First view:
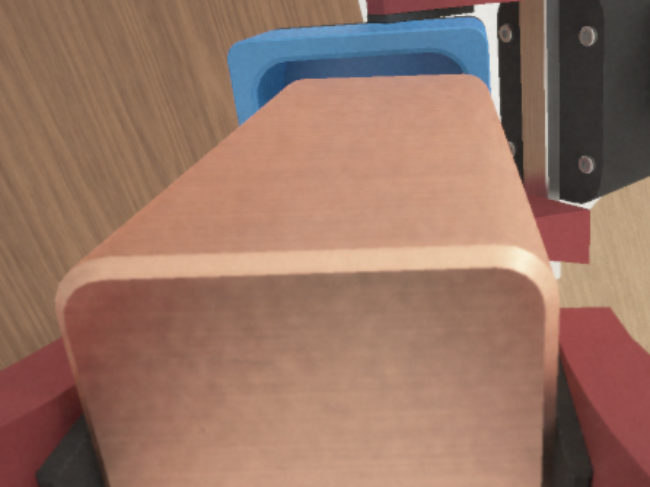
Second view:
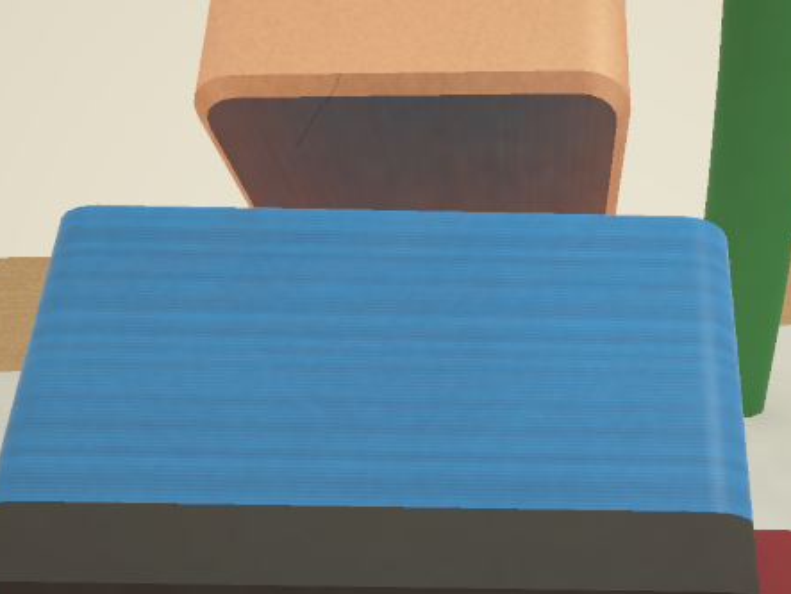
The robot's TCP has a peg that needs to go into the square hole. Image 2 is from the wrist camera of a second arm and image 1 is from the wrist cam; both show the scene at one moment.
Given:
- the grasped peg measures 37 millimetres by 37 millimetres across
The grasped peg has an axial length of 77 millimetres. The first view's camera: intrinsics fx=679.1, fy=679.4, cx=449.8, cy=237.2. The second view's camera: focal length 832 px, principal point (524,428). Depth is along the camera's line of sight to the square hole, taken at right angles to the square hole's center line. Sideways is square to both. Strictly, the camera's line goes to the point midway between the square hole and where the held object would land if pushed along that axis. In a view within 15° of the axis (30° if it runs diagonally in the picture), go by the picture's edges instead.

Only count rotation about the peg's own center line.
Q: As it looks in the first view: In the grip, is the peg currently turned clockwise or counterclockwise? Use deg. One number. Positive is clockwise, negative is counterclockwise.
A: -1.9
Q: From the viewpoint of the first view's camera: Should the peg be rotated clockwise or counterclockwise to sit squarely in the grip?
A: clockwise
